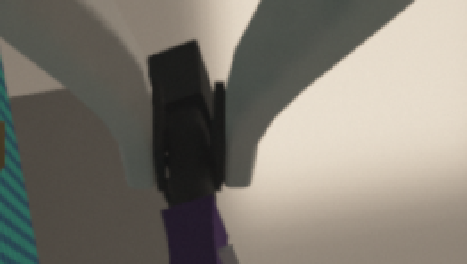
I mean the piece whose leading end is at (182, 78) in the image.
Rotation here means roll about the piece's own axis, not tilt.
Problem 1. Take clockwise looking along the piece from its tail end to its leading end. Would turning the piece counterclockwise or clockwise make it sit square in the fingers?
clockwise
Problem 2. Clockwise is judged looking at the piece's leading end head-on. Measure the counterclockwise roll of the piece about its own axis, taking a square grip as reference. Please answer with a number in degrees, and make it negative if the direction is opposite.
-18
